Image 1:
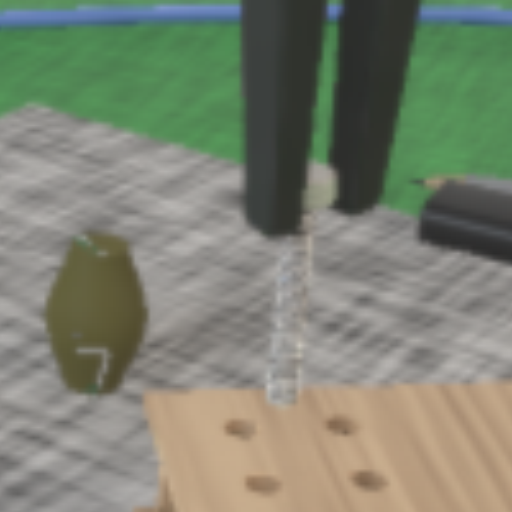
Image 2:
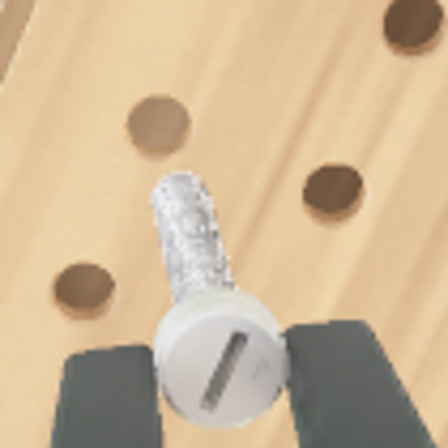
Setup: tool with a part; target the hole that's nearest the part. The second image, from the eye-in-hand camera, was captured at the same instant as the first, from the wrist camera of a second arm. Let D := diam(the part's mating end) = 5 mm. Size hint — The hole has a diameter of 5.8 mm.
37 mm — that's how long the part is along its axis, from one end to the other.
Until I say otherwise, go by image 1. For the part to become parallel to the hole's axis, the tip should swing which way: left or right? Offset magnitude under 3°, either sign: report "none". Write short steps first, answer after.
Tip at [281, 399]
20 mm back along its center line: [294, 277]
If it were straight, that would be at [295, 279]
The difference has a component of 1.4 px left
At about 6.78 px/mm, that's 1.4 / 6.78 = 0.2 mm
Its tail end leans asin(0.2 / 20) = 1° that way, so its tip points right
Final answer: none
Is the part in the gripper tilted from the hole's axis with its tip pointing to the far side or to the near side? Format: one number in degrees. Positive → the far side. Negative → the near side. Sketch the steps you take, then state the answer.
If it were straight, the part would be seen about 62° from end-on
It's seen about 64° from end-on
Its tail end leans 64 - 62 = 2° to the far side, so its tip points to the near side
Final answer: -2
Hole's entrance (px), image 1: [263, 482]
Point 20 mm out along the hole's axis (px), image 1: [277, 367]
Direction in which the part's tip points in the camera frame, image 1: [0.01, 0.93, 0.36]
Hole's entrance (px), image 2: [159, 127]
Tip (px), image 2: [180, 198]
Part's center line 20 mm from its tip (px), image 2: [202, 285]
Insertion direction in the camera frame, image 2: [-0.11, -0.38, 0.92]
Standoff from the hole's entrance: 14.8 mm
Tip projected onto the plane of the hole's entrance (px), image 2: [168, 137]
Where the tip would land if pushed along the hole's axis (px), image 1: [271, 484]
